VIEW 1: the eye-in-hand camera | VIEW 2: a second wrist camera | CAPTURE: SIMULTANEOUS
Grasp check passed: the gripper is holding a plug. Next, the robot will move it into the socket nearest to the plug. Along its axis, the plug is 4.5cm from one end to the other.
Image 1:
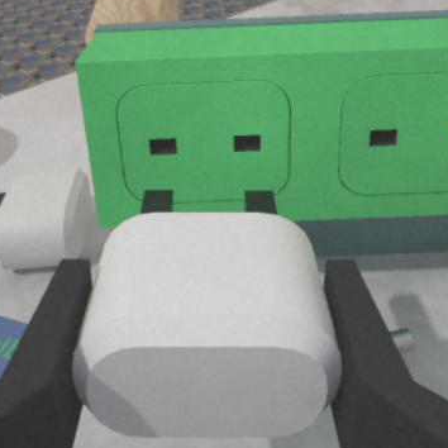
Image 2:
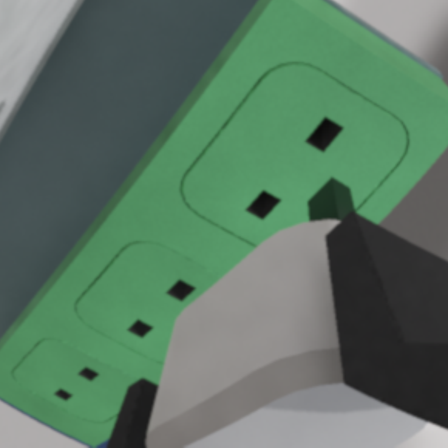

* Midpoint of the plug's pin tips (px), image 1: (208, 196)
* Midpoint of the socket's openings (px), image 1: (205, 145)
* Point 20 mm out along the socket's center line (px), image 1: (204, 191)
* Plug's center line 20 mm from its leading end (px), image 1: (208, 262)
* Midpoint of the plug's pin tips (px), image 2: (287, 232)
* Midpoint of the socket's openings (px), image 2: (292, 171)
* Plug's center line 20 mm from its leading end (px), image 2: (288, 311)
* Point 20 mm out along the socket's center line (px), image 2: (294, 227)
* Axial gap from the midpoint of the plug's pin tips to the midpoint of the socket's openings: 20.9 mm
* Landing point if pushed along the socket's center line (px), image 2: (286, 173)
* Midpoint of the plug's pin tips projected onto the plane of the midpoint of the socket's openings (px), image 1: (209, 147)
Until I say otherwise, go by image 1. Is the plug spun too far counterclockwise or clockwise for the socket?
Clockwise
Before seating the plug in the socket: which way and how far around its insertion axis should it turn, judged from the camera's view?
counterclockwise 3°
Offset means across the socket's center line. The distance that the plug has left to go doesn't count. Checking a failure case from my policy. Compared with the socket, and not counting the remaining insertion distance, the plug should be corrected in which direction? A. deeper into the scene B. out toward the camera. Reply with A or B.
B
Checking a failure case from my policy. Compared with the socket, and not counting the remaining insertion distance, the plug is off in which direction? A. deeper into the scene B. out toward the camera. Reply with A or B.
A
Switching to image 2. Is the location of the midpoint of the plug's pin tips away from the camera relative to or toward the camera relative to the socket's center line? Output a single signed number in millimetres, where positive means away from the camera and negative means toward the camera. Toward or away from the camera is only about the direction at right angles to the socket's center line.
+0.4
